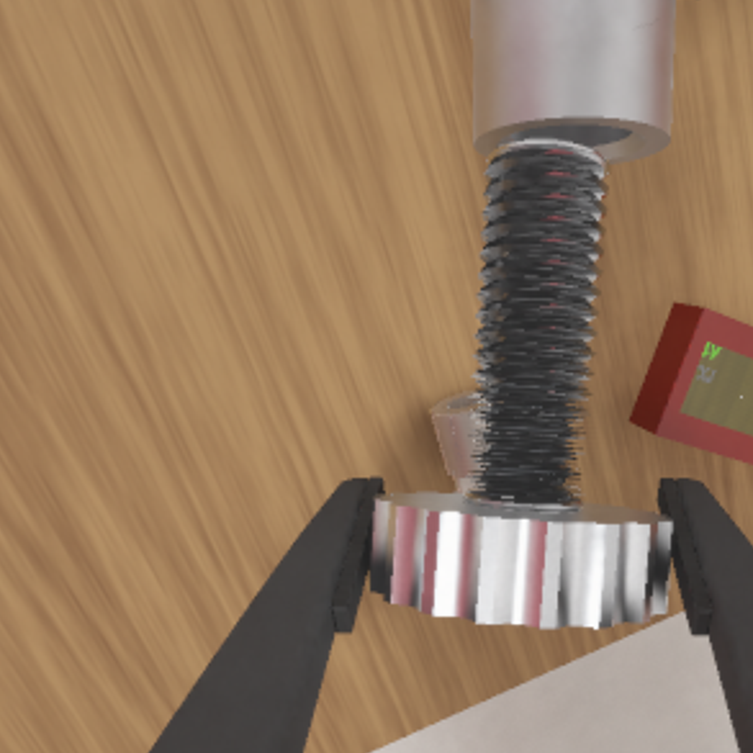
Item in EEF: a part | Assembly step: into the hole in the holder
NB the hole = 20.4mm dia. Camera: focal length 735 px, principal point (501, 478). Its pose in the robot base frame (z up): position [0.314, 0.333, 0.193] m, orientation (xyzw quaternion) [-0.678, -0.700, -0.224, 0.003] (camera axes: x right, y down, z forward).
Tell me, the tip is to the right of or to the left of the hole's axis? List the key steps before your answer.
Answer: Tip at (548, 162), hole at (570, 145)
Gap along the axis ≈ 3.6 mm
Pushed straight in, it lands at (548, 137)
Its miss has a component of 22.7 px left
Scale that way ≈ 6.24 px/mm
Offset = 22.7 / 6.24 = 3.6 mm
Answer: left
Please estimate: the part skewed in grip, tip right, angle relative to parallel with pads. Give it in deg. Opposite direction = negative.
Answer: 4
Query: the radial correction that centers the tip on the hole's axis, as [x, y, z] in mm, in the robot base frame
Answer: [0.2, 5.4, -3.4]
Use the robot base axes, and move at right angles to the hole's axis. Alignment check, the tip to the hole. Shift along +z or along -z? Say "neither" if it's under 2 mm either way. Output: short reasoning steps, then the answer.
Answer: Move right ≈ 3.6 mm, along [-0.09, 0.92, 0.38]
Move to the far side ≈ 5.2 mm, along [0.11, 0.39, -0.92]
z: 3.6 × 0.38 + 5.2 × -0.92 = -3.4 mm
Answer: -z
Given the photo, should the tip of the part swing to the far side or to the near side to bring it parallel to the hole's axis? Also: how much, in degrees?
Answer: near side, 9 deg
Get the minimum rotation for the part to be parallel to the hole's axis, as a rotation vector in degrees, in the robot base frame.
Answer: [-1, 7, 7]
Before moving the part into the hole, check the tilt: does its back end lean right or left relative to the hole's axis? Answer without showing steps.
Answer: left
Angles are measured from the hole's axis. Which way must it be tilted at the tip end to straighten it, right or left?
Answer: left
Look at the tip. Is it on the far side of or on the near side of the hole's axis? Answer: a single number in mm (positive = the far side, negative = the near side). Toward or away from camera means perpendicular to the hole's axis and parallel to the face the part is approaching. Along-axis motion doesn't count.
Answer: -5.2
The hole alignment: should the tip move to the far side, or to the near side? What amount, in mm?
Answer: far side, 5.2 mm
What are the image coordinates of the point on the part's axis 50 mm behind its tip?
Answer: (525, 476)
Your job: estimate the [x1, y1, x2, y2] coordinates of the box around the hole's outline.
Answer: [509, 128, 633, 160]
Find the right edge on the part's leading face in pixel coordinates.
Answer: (605, 164)
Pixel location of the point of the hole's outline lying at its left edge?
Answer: (509, 147)
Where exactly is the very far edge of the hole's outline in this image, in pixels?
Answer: (569, 160)
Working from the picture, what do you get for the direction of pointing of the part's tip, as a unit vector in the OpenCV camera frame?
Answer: [0.07, -1.00, -0.04]
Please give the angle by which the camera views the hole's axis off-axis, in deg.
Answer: 77 deg
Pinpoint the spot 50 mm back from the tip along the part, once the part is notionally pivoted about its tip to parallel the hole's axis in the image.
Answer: (545, 472)
